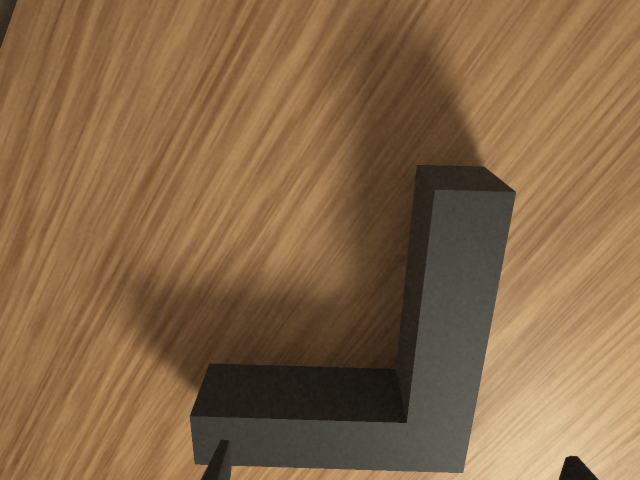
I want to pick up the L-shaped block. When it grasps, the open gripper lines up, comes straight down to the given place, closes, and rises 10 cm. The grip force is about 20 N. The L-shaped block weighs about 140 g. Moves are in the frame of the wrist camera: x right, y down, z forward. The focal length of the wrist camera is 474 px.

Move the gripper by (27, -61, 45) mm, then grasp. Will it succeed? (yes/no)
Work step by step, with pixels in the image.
Open fingertips: (338, 210) and (574, 221)
Their height above the table: 21 mm
Way in: clear.
The fingers overlap it by 11 mm from their tips.
Width at the pads: 24 mm
Once gripped, the pads press on it head-on.
Weight: about 140 g
Center of mass: (379, 364), 68 mm horizontally from the middle of where it's gripped
The pads can hold that.
Answer: yes
